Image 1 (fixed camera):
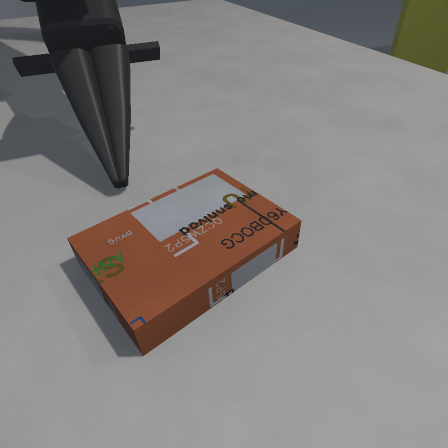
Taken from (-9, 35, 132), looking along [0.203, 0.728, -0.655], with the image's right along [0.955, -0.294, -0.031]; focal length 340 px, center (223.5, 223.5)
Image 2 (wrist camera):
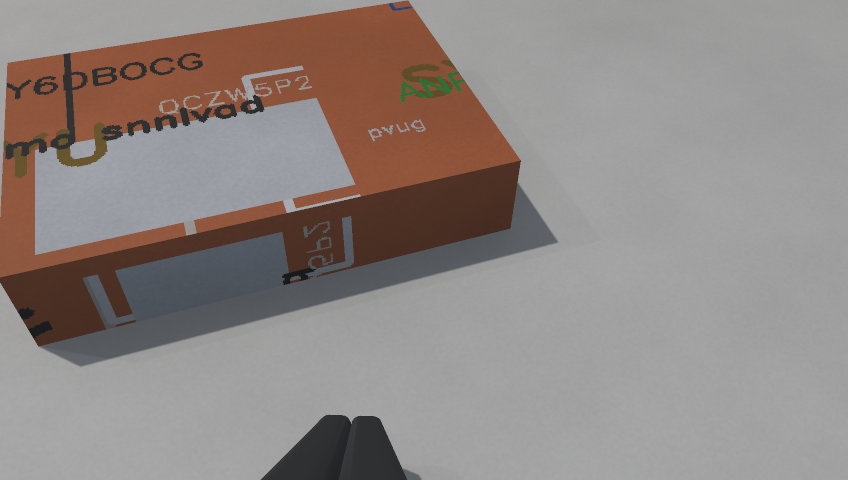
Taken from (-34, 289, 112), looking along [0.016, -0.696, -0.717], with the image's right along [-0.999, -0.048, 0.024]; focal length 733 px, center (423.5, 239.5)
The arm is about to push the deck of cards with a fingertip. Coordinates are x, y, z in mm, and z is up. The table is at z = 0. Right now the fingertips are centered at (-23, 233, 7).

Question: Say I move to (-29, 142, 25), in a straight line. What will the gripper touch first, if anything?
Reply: The deck of cards
